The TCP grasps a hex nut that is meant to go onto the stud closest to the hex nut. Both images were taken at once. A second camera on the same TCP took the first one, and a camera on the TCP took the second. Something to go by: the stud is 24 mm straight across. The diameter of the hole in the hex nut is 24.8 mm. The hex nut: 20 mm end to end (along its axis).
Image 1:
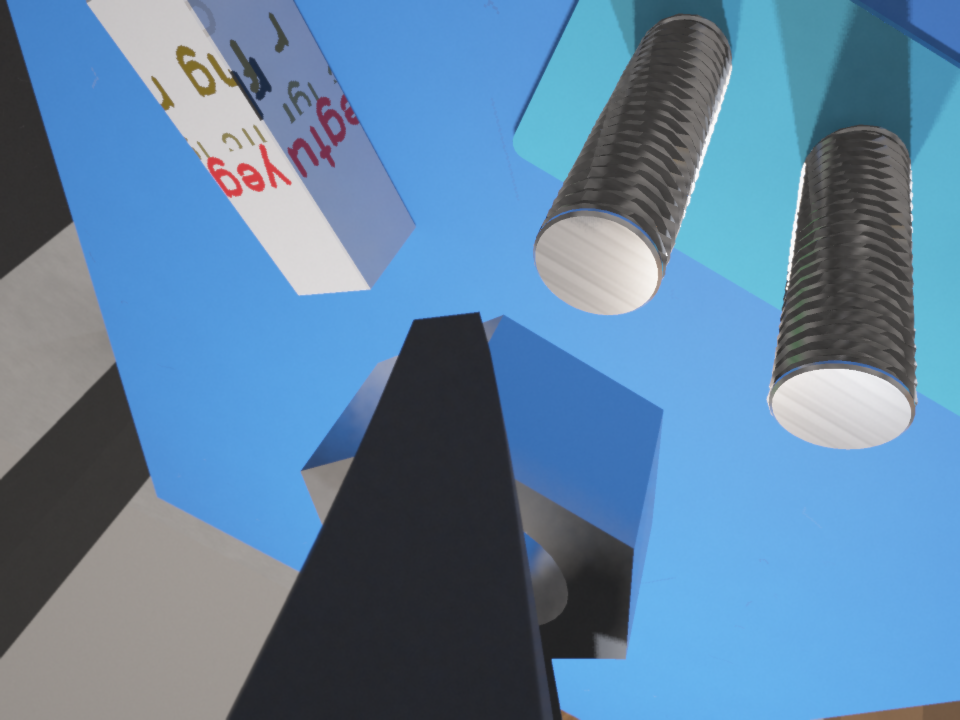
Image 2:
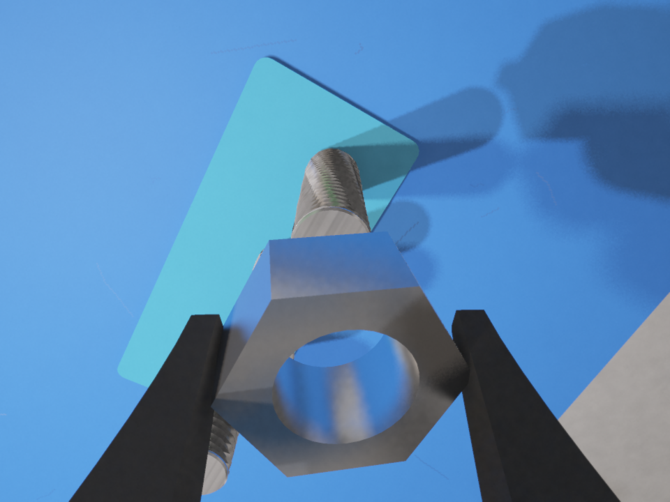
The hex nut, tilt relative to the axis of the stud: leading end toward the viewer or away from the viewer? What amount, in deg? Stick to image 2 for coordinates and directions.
Toward, 3°
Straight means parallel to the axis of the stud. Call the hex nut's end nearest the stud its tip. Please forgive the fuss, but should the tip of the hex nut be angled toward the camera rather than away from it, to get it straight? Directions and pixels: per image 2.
No
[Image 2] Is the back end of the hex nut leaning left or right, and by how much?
Right, 8°
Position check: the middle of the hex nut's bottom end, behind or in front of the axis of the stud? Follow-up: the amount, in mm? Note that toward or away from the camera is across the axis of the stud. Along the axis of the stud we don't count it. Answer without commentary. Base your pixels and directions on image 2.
In front, 0.4 mm
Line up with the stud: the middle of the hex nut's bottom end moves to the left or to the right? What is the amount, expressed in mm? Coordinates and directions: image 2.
0.0 mm
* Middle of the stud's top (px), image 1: (594, 268)
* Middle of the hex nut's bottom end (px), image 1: (516, 442)
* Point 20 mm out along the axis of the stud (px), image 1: (559, 349)
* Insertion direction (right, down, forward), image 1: [0.37, -0.71, 0.60]
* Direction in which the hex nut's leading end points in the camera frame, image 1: [0.34, -0.62, 0.71]
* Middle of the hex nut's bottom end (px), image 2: (330, 319)
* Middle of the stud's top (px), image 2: (331, 246)
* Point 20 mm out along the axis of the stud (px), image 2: (331, 279)
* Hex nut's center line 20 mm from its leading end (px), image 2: (346, 389)
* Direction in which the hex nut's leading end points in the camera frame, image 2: [-0.15, -0.44, 0.88]
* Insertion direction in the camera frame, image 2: [-0.01, -0.40, 0.92]
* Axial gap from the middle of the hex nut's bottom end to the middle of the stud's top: 38.6 mm
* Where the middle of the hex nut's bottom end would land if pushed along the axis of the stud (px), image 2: (331, 245)
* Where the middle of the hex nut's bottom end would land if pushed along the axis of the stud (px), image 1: (592, 268)
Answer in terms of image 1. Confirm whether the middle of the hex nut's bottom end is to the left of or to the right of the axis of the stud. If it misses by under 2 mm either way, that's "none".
none
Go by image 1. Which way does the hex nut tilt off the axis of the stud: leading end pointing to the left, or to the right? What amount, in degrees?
0°
